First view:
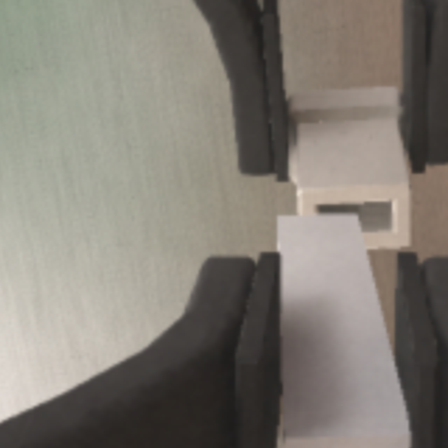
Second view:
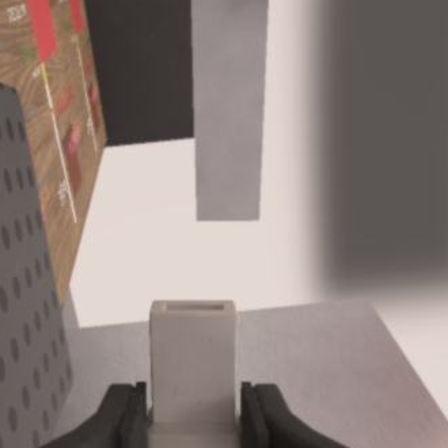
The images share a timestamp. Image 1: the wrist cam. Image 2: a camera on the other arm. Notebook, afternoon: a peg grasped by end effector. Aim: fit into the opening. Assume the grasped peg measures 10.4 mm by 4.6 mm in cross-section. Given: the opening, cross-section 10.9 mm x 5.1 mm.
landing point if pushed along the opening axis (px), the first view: (313, 169)

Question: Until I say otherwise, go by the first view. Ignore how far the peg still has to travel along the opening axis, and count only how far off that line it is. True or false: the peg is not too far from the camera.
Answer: True
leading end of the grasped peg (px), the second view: (227, 216)

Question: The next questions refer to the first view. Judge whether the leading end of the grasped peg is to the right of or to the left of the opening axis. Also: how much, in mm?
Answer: 5 mm left

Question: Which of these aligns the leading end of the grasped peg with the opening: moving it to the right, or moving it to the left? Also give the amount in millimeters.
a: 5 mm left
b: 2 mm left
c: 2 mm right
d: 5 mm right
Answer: d
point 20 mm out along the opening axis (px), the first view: (364, 294)
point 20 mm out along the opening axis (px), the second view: (193, 198)
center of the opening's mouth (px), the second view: (193, 306)
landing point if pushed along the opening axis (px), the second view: (225, 318)

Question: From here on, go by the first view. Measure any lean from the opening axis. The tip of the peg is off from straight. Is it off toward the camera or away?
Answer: away
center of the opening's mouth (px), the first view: (356, 219)

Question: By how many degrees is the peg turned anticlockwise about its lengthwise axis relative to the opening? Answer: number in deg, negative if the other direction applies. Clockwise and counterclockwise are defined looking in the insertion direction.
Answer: -3
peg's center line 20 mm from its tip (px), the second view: (229, 82)
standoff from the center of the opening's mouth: 18 mm
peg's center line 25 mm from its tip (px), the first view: (326, 302)

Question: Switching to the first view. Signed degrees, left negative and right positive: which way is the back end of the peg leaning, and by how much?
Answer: +2°

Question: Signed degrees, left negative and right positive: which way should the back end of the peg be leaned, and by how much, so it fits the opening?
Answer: -2°
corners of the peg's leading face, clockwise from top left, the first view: (277, 215), (357, 213), (357, 247), (277, 249)
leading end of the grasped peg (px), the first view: (317, 231)

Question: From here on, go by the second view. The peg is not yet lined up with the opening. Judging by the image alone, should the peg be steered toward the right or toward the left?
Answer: Toward the left
